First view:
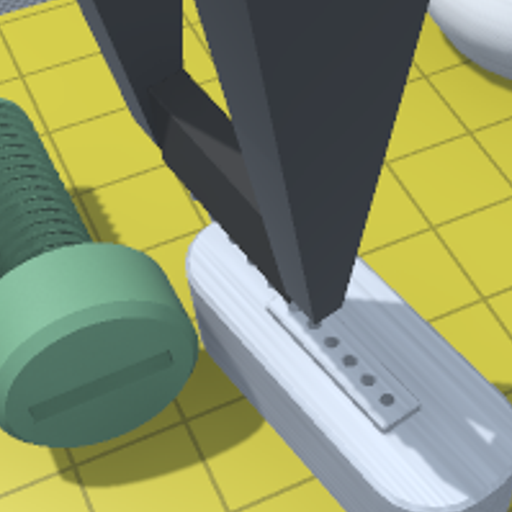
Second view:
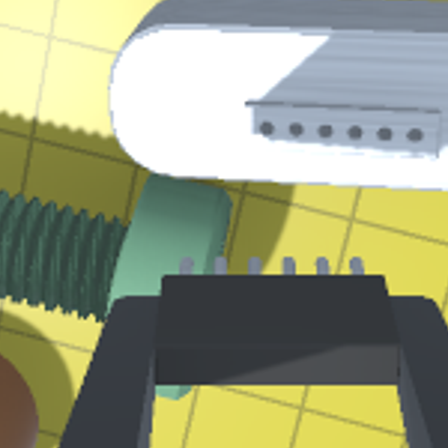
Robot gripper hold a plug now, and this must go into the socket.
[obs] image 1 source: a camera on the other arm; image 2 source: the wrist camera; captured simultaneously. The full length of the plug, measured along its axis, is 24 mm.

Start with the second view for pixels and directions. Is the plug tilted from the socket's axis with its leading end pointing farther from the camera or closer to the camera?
closer

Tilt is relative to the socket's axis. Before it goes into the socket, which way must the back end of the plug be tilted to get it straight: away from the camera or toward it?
The back end must be tilted 2° toward the camera.

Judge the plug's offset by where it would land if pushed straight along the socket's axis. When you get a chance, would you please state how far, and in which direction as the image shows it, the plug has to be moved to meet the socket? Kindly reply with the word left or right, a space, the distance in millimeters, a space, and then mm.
right 8.8 mm

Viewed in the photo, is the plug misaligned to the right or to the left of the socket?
Left

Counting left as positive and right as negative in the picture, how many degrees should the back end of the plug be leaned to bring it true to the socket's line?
7°

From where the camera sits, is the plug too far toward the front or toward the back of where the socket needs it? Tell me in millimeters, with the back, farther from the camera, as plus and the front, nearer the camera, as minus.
+11.4 mm

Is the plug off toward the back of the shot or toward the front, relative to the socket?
Toward the back
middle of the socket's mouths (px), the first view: (340, 350)
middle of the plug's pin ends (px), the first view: (244, 249)
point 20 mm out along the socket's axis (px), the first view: (338, 276)
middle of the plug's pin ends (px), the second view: (271, 262)
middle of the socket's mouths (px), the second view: (340, 132)
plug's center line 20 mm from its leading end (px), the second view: (276, 348)
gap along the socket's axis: 25.5 mm
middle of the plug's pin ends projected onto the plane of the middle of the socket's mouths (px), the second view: (283, 187)
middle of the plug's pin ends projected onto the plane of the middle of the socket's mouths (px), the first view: (258, 346)

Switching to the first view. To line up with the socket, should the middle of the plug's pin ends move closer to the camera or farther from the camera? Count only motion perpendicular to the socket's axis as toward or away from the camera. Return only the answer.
closer
